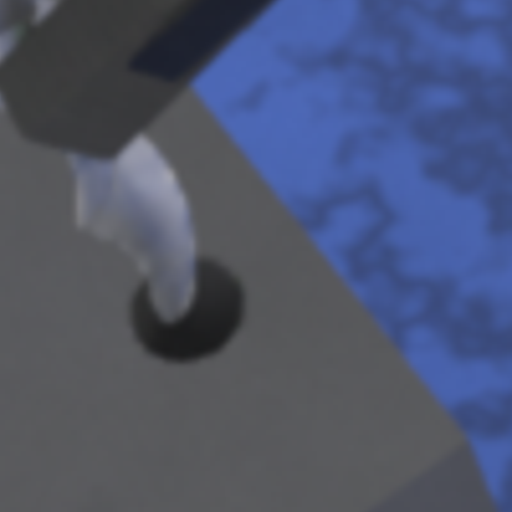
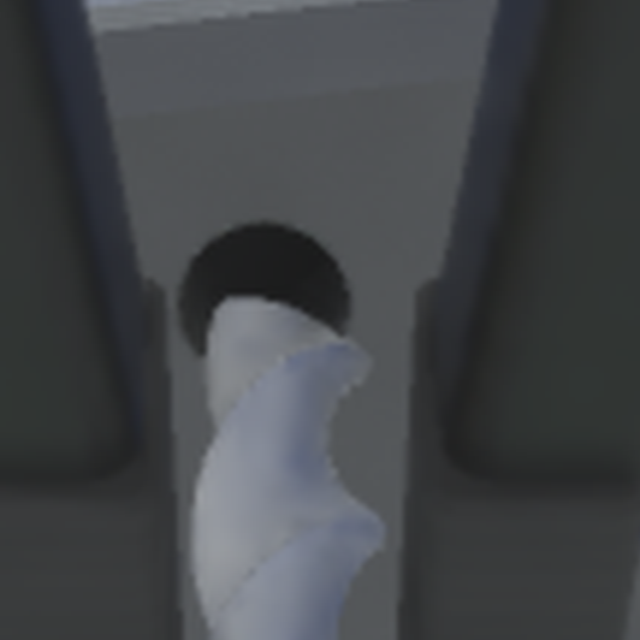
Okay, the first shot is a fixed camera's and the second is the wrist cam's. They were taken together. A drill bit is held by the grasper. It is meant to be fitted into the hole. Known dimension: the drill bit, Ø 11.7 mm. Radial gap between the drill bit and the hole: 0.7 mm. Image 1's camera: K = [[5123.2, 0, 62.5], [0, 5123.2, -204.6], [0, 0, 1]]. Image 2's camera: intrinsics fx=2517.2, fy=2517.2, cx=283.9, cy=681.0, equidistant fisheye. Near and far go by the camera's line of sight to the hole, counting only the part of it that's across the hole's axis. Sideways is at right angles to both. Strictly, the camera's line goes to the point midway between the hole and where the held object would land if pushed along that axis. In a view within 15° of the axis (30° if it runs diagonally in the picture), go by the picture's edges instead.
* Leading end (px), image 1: (172, 274)
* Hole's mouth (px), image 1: (185, 308)
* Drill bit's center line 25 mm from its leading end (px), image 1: (109, 175)
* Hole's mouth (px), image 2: (264, 307)
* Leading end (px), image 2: (287, 344)
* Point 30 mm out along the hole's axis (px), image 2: (261, 428)
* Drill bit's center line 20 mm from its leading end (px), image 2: (288, 447)
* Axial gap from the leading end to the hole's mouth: 11.2 mm
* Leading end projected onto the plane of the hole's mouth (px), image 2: (287, 304)
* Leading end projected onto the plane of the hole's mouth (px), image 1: (194, 319)
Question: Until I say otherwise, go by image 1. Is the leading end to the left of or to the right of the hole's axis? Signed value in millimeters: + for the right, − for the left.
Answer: 0.3
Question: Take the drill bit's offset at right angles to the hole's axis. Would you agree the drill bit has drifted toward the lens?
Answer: Yes
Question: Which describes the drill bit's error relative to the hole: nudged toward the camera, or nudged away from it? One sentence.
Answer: It's nudged toward the camera.
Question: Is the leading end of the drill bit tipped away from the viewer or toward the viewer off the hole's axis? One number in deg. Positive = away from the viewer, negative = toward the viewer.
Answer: 0
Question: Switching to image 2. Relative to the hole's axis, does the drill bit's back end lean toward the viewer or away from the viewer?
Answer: Away
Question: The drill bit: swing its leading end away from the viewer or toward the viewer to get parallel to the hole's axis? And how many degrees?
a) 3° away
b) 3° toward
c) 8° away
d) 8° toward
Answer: a
